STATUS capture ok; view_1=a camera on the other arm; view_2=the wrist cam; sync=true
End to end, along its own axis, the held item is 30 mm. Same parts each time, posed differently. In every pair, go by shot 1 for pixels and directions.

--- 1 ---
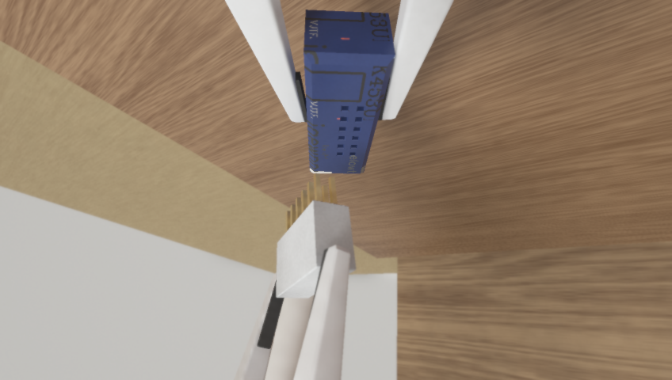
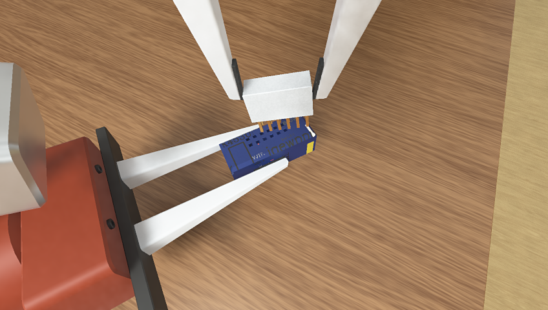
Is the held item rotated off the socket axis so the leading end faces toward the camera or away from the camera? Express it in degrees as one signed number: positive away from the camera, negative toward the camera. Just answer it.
5

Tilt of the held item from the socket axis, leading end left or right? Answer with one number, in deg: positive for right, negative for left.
-4

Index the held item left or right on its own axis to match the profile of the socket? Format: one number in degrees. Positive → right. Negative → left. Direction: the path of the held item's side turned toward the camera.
-25

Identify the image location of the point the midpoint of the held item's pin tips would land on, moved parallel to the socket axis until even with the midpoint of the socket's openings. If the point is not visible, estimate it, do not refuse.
(309, 144)

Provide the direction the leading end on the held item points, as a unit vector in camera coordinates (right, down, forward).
[-0.09, -0.85, 0.53]

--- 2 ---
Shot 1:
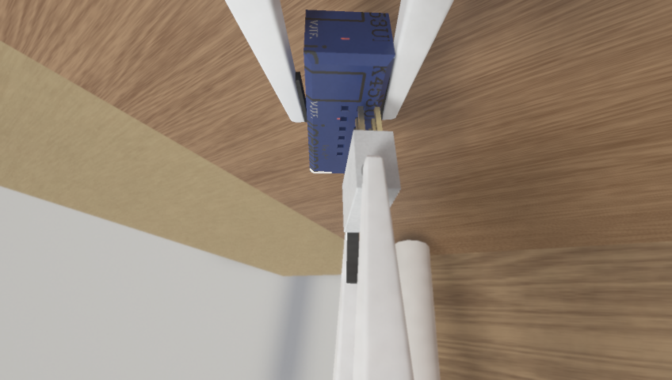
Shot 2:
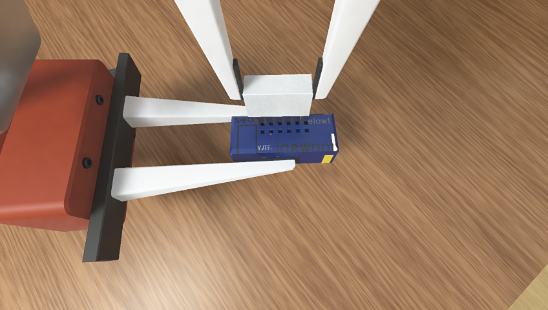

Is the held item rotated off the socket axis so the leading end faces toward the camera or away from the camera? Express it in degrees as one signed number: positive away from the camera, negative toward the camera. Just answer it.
1

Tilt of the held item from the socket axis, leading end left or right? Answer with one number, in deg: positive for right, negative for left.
0

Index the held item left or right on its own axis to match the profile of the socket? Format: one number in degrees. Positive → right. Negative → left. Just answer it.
-1

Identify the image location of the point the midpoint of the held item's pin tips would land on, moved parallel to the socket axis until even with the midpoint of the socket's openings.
(361, 128)

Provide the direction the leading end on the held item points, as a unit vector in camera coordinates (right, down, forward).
[-0.02, -0.88, 0.47]

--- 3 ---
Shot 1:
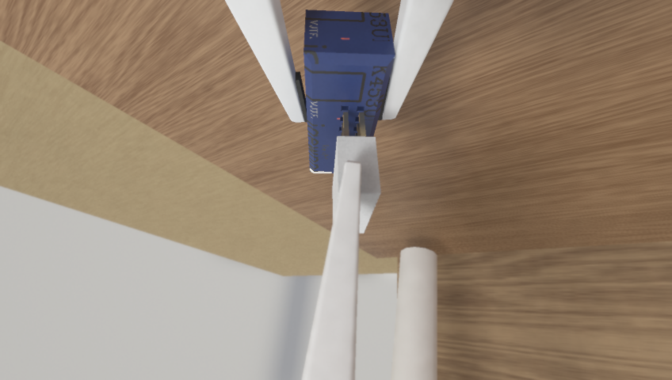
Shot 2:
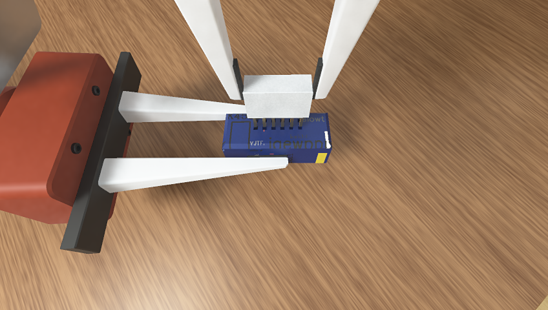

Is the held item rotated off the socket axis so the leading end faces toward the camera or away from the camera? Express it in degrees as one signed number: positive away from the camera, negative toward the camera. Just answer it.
0

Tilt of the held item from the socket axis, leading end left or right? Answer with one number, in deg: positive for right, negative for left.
0

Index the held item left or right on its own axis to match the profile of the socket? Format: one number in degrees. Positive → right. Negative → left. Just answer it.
0

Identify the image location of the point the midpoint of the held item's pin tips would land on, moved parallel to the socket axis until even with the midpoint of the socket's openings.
(349, 134)

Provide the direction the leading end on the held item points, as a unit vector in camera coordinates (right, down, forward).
[-0.02, -0.89, 0.46]

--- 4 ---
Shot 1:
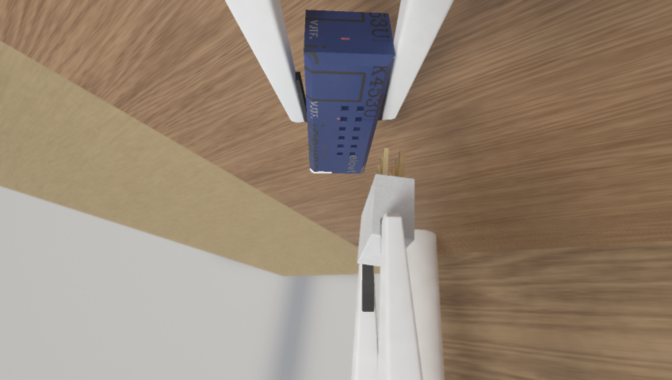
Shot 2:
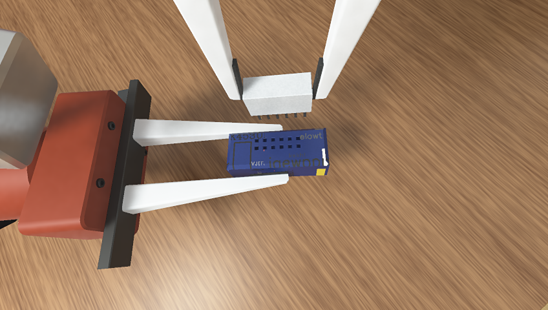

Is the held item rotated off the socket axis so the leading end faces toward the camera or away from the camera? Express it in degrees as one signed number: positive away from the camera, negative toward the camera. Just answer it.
1

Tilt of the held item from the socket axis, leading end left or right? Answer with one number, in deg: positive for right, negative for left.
8

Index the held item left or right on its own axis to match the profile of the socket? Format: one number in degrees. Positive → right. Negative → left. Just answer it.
0

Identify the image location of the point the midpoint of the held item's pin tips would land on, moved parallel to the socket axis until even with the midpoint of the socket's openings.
(382, 142)

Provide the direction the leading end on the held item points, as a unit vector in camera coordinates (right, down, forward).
[0.12, -0.88, 0.46]
